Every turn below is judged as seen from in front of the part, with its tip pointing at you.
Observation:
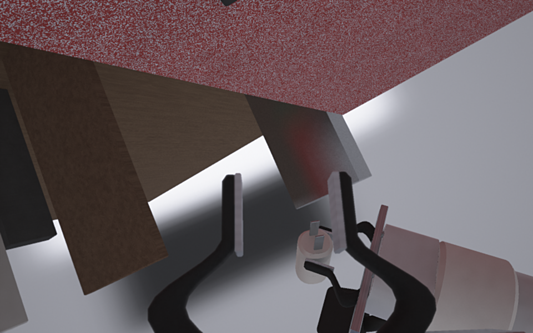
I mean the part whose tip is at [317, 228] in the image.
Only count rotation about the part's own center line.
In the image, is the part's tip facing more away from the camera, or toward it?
Toward

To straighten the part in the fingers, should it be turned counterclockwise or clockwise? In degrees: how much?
32° clockwise

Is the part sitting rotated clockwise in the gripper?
No
